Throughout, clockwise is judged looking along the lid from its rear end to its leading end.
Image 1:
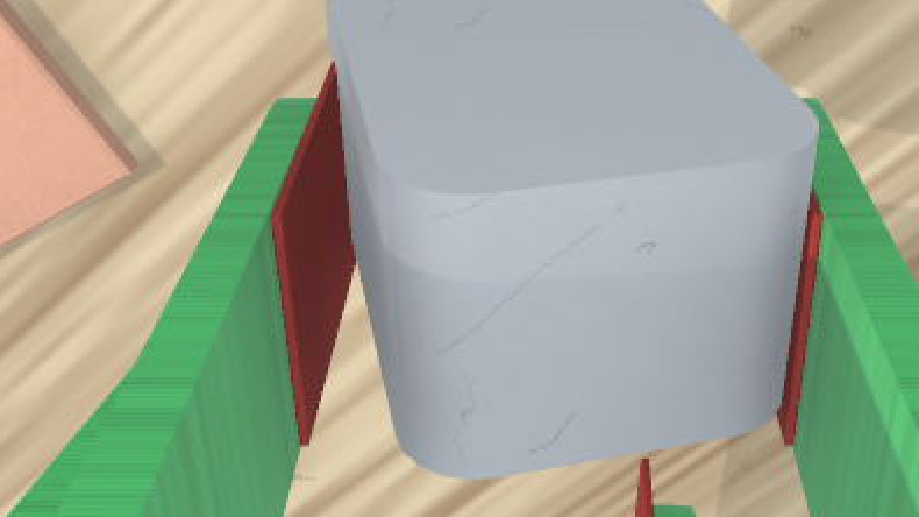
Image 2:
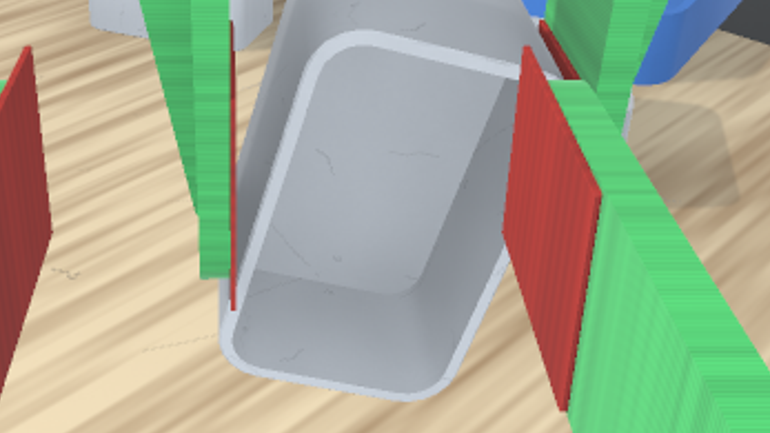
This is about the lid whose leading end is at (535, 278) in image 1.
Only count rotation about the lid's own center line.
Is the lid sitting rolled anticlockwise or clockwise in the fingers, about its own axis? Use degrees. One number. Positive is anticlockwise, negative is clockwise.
14
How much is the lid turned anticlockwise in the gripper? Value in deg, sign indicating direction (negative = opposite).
14
